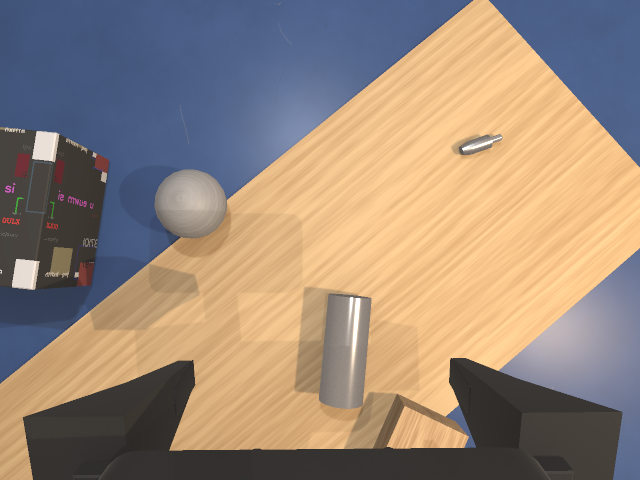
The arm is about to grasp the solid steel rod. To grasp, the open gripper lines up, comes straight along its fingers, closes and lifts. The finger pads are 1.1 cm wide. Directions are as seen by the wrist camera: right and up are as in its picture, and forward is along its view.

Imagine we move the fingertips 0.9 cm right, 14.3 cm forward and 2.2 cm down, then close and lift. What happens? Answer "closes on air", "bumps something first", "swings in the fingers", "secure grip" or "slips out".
secure grip

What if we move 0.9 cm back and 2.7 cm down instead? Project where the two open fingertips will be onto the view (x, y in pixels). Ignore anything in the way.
[187, 448] and [456, 445]

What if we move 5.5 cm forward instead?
[225, 340] and [417, 338]

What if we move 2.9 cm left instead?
[125, 372] and [380, 370]

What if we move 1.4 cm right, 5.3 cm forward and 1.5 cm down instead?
[249, 368] and [443, 367]

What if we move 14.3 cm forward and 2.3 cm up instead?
[251, 281] and [390, 280]

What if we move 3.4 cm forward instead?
[215, 350] and [427, 348]
